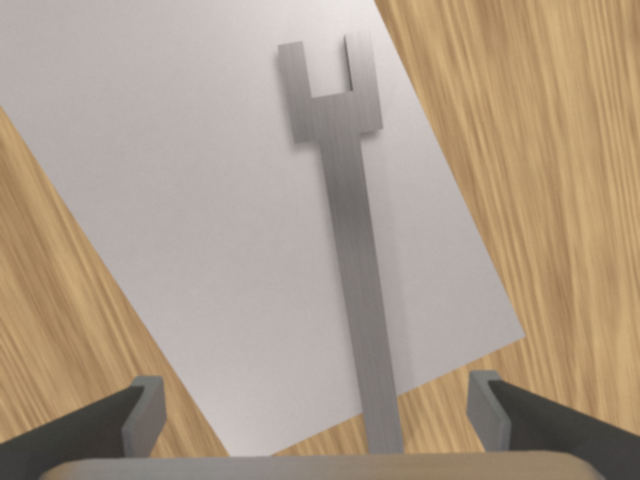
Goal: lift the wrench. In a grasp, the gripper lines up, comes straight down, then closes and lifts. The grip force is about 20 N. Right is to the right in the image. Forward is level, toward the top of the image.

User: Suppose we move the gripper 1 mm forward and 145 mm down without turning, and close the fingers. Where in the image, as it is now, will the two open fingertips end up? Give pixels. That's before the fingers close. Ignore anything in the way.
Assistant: [239, 257] and [390, 255]

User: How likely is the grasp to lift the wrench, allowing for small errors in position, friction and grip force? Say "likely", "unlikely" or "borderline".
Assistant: likely

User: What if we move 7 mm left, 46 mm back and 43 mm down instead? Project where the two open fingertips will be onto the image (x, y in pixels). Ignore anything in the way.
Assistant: [188, 442] and [407, 438]

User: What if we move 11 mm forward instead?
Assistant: [163, 364] and [469, 359]
